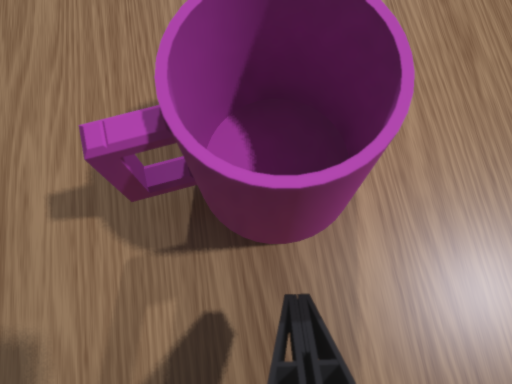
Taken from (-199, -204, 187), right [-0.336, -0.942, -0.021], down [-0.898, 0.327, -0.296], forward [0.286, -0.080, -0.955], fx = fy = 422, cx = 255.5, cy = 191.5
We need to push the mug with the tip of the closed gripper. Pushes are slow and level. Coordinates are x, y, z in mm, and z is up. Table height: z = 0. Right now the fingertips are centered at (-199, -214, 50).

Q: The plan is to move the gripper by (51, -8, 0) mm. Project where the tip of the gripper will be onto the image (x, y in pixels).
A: (264, 160)

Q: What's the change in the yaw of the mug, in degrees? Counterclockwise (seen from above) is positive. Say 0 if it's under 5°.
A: 0

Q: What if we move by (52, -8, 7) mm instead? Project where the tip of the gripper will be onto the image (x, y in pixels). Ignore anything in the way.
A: (262, 148)

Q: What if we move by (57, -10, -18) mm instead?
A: (264, 161)

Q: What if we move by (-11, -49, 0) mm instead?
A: (454, 289)
